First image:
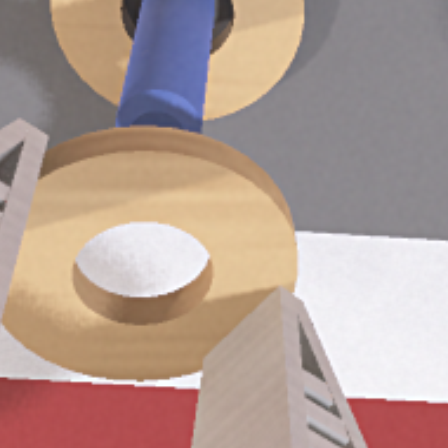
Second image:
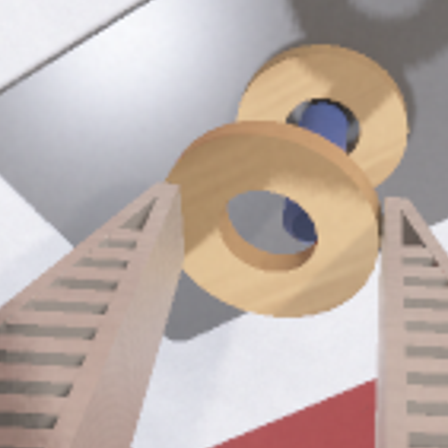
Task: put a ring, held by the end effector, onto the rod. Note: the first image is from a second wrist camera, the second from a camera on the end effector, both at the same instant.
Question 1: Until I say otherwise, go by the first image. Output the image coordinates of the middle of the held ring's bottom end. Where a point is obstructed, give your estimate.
(142, 247)
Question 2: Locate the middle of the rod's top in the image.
(157, 135)
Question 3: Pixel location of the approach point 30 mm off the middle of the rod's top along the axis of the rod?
(131, 290)
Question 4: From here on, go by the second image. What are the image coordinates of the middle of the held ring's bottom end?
(275, 215)
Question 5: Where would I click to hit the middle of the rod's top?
(310, 227)
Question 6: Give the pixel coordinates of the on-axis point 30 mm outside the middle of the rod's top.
(294, 345)
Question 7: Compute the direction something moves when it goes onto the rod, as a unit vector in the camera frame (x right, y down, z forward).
[0.00, -0.56, 0.83]
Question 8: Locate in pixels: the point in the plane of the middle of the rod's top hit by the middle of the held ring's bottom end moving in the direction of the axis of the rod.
(281, 185)
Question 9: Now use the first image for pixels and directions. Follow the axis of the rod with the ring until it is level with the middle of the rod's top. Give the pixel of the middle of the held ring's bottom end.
(149, 204)
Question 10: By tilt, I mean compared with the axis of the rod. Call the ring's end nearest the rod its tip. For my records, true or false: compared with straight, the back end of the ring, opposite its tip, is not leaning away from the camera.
False
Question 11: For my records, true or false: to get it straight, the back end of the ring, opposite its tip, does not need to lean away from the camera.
True
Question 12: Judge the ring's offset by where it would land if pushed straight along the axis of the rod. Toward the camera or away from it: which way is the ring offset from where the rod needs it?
Away
